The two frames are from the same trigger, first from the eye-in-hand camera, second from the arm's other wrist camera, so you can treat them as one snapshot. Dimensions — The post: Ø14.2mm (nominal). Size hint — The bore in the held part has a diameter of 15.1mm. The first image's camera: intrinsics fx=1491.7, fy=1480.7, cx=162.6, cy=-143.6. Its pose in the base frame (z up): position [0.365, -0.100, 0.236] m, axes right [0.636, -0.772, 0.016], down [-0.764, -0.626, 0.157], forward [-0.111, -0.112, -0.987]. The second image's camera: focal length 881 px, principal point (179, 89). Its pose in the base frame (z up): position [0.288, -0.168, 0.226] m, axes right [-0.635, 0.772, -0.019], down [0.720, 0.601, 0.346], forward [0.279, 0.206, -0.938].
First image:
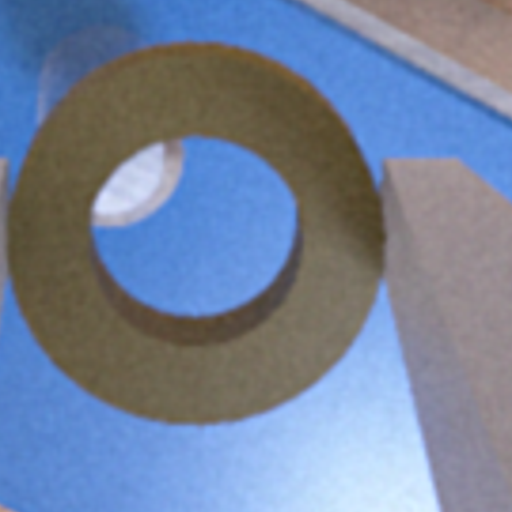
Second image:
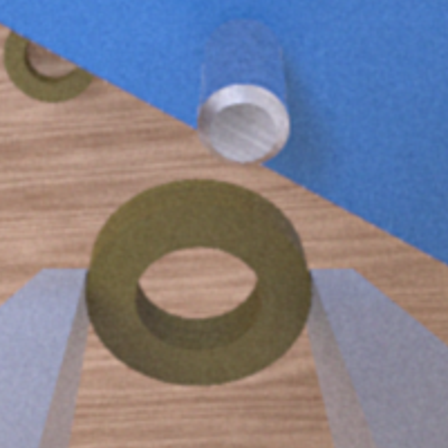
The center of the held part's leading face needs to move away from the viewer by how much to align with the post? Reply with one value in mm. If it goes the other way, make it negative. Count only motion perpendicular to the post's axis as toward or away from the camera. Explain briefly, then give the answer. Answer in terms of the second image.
The second image: leading end at (197, 270), post at (242, 132)
The first image: leading end at (193, 216), post at (109, 160)
Let g be the gap along the axis, d the offset away from the second image's camera, and s the offset to the right in the second image
s ≈ -5.4 mm
In the second image it looks 17.1 mm out along the axis: 0.47 g + 0.88 d + 0.04 s = 17.1
In the first image it looks 4.8 mm out along the axis: 0.27 g - 0.96 d - 0.11 s = 4.8
Solving: g = 29.5 mm, d = 3.9 mm
Answer: -3.9
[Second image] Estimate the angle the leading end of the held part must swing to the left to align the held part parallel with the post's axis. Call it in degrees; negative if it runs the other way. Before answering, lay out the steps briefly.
Leading end at (197, 270)
10 mm back along its center line: (199, 323)
If it were straight, that would be at (193, 323)
The difference has a component of 5.7 px to the right
At about 8.79 px/mm, that's 5.7 / 8.79 = 0.6 mm
Its back end leans asin(0.6 / 10) = 3° that way, so its leading end points to the left
Answer: -3
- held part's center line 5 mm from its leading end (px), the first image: (195, 238)
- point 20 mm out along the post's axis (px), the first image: (116, 228)
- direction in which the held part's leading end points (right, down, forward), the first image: [0.00, -0.07, 1.00]
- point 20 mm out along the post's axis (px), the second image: (242, 203)
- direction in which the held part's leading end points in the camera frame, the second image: [0.00, -0.43, 0.90]
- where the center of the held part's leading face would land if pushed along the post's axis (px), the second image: (206, 154)
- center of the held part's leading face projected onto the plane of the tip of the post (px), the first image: (167, 118)
